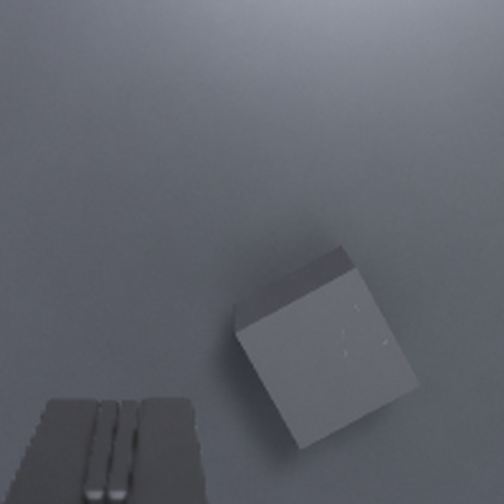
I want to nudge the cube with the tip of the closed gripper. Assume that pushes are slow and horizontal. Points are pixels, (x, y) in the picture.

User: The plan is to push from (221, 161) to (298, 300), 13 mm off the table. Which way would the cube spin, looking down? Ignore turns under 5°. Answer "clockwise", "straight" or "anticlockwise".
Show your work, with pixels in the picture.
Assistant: In the picture, it goes mostly down.
The center of mass is at (321, 342).
The push's line passes through the center of mass.
Pushing down, through the center of mass, slides it with almost no turn.
Answer: straight
